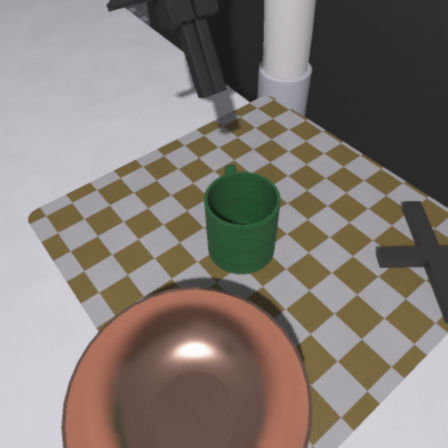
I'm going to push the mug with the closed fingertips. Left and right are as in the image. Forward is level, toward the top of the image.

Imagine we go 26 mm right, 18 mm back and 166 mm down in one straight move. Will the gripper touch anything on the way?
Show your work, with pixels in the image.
Path of the gripper's tip: (212, 94) to (239, 220)
Height above the table: 166 mm to -1 mm
After 94 mm, a finger hits the mug at (227, 169).
Answer: Yes.
